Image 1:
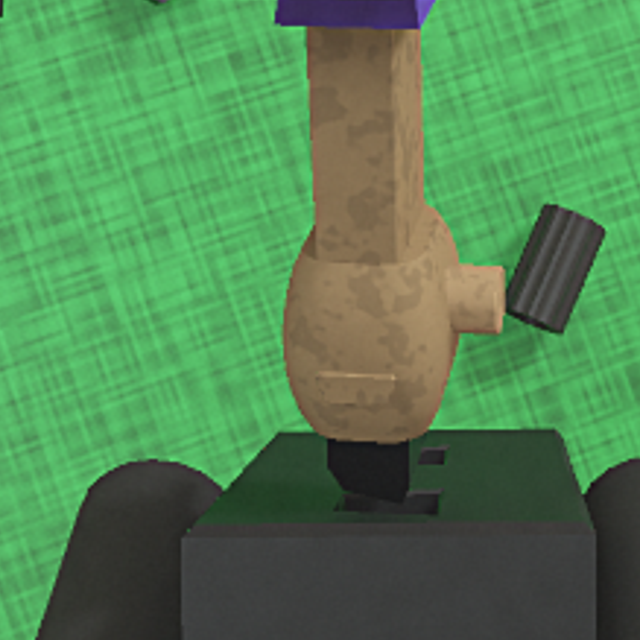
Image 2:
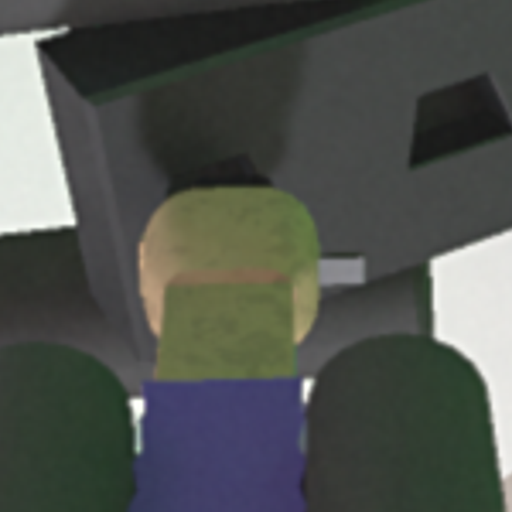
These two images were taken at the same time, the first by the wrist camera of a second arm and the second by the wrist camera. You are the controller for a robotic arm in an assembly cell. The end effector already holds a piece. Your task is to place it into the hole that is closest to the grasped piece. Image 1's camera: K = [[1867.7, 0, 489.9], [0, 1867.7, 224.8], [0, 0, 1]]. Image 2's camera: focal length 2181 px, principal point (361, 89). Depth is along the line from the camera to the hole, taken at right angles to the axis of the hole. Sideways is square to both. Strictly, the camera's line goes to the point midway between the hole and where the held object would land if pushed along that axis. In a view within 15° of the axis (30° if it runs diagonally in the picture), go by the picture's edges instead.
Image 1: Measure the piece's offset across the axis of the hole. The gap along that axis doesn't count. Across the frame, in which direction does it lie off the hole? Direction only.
left
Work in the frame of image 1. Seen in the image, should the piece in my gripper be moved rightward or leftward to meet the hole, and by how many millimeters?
Rightward, 1 mm
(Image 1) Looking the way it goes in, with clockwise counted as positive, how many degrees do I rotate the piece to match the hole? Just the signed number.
-7.6
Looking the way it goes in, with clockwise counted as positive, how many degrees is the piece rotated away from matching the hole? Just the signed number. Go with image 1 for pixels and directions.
+7.6
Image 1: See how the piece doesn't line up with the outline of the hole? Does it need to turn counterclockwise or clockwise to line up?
counterclockwise
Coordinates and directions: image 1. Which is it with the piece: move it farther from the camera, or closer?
Move it closer to the camera, 2 mm.
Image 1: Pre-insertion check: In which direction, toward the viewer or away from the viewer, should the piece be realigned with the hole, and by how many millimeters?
Toward the viewer, 2 mm
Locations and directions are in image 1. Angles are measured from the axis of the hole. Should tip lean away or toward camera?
toward
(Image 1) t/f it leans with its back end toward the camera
true
